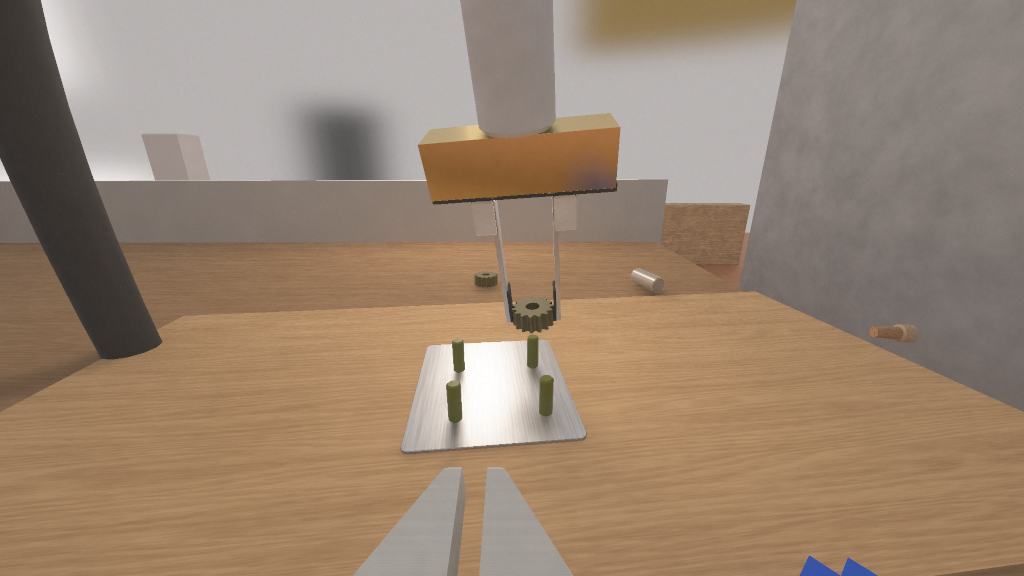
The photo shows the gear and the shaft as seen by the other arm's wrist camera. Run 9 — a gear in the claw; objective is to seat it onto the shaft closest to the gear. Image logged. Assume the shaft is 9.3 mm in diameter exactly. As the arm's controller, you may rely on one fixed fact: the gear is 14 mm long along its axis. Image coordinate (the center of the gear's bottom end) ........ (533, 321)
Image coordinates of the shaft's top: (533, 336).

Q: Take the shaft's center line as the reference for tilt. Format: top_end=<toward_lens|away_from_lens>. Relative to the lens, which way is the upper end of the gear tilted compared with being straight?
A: top_end=toward_lens
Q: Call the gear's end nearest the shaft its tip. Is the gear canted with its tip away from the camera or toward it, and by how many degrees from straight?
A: Tip away from the camera, 8°
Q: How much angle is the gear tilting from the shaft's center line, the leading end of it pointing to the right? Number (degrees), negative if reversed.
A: 4
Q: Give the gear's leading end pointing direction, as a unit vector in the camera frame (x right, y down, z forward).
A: [0.09, 0.89, 0.44]
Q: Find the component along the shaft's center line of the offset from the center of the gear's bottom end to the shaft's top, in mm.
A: 14.3 mm
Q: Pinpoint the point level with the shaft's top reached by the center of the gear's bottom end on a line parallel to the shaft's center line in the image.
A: (533, 337)
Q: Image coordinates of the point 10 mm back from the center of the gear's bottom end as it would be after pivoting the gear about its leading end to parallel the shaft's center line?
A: (533, 309)
